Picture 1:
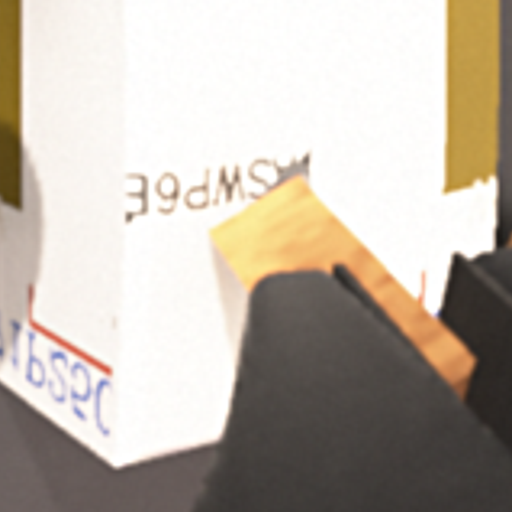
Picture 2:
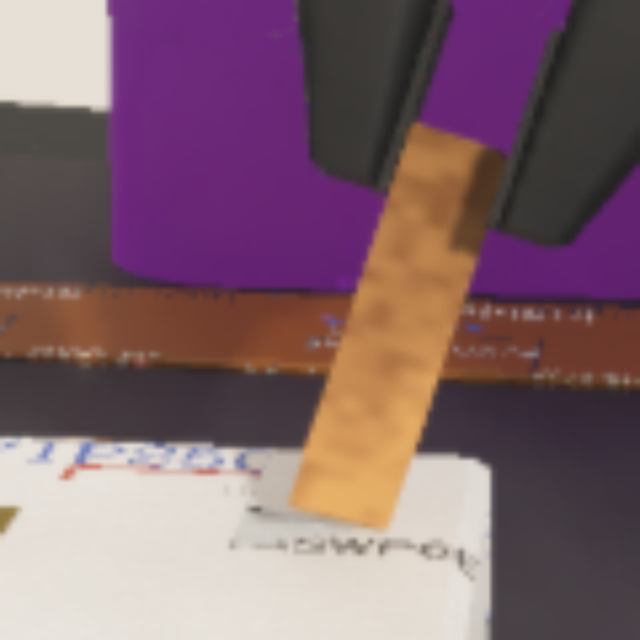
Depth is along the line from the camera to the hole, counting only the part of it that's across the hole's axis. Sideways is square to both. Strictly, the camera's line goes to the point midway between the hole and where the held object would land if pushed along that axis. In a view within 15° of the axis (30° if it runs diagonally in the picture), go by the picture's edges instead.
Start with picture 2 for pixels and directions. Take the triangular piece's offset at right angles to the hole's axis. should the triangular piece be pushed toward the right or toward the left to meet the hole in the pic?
toward the left
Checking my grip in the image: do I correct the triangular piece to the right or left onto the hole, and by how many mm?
Left, 3.4 mm
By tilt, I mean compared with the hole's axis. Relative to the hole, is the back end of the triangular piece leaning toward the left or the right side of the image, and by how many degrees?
Toward the right side, 18 degrees
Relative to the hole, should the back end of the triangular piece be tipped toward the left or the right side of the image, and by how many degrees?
Toward the left side, 18 degrees
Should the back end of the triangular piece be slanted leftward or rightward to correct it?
It should be slanted leftward.
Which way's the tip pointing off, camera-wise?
Toward the camera.
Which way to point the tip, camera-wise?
Away from the camera.
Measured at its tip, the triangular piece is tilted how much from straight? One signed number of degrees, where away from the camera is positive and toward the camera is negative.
-11°
